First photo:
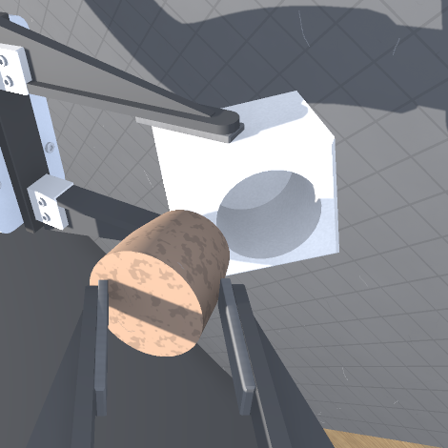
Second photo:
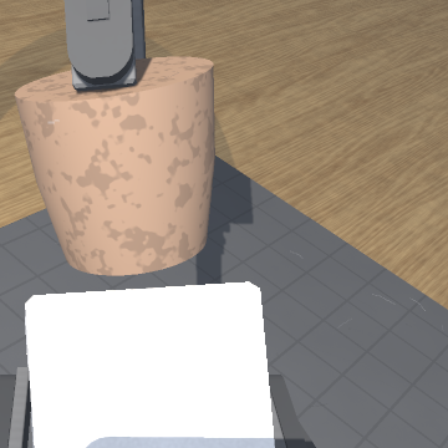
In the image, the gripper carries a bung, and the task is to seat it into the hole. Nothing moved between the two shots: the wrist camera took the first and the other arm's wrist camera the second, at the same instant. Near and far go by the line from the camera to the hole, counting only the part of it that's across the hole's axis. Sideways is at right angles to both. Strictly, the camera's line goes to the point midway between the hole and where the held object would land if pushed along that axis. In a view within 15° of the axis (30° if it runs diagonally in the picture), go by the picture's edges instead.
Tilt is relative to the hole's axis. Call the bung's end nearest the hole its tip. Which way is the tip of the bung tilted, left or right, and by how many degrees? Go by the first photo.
Right, 28 degrees

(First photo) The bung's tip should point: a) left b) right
a

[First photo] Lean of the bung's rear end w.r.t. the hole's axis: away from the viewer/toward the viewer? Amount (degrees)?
Toward, 13°

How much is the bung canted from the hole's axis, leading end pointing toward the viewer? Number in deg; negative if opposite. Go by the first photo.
-13

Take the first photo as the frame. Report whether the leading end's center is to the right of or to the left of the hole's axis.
Left

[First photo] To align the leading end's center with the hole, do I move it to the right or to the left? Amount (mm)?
Right, 24 mm
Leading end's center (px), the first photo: (188, 248)
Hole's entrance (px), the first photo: (268, 216)
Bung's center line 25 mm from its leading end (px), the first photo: (150, 297)
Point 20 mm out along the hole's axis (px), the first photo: (287, 257)
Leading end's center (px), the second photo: (135, 245)
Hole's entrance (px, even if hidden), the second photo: (123, 303)
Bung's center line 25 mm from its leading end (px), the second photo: (115, 100)
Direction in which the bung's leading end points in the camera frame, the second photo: [0.15, 0.89, 0.42]
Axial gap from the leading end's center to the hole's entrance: 8 mm
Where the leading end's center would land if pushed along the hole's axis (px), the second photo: (138, 289)
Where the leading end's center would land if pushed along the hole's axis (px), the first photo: (184, 233)

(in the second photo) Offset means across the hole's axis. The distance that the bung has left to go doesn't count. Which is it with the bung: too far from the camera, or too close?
Too close to the camera, 25 mm.

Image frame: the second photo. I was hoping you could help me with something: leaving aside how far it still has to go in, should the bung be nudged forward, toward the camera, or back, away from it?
back
